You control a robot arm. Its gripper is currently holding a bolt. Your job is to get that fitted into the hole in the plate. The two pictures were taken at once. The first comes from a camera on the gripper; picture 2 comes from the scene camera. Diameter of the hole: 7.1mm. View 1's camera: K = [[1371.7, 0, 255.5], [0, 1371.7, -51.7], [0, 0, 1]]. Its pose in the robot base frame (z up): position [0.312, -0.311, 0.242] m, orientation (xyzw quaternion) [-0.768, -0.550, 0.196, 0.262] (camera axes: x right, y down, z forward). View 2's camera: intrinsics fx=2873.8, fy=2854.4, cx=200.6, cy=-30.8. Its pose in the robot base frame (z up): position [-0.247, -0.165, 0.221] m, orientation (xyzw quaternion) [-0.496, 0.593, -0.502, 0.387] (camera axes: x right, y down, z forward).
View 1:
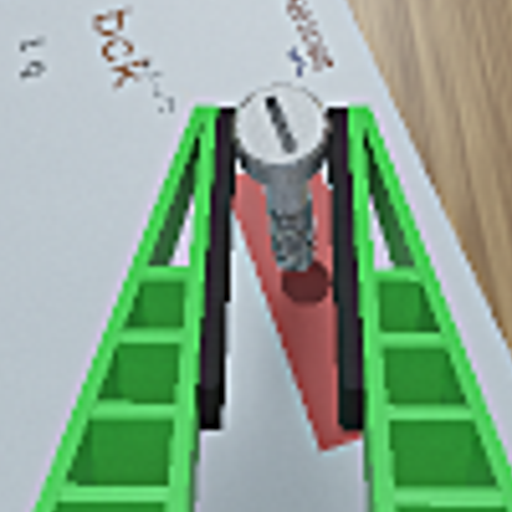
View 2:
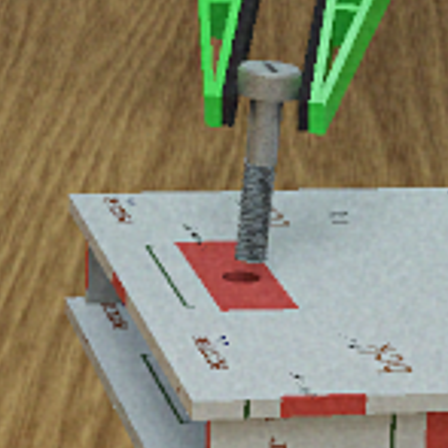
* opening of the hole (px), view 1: x=306, y=281
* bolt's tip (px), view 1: x=294, y=253
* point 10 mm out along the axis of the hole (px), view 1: x=307, y=249
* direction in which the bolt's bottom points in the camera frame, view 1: [0.07, 0.60, 0.80]
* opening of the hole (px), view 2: x=241, y=277
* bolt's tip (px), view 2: x=250, y=258
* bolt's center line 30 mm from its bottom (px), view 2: x=267, y=97
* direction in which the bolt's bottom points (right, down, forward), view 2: [-0.10, 0.98, 0.18]
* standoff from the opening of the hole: 0.42 cm
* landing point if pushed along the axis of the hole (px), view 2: x=249, y=281
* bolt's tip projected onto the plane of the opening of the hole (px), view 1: x=294, y=266
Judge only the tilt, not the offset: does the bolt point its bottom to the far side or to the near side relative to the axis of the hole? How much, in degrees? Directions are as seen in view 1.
far side, 2°
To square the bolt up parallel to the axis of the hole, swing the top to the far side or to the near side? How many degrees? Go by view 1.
far side, 2°
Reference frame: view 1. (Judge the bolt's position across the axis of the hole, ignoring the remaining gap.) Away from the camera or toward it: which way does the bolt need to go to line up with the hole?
toward
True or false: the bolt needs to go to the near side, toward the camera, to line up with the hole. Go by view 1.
True
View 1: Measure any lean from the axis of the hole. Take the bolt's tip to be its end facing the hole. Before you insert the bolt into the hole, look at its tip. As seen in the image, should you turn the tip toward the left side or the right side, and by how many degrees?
The left side, 3 degrees
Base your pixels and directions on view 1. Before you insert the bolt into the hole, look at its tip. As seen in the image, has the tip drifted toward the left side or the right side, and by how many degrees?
The right side, 3 degrees
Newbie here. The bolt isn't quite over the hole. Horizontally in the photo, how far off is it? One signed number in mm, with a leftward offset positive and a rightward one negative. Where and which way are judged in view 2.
-1.4 mm
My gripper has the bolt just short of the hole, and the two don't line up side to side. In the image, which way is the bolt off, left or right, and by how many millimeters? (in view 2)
Right, 1.4 mm
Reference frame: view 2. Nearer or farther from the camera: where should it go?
farther
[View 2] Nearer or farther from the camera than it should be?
nearer
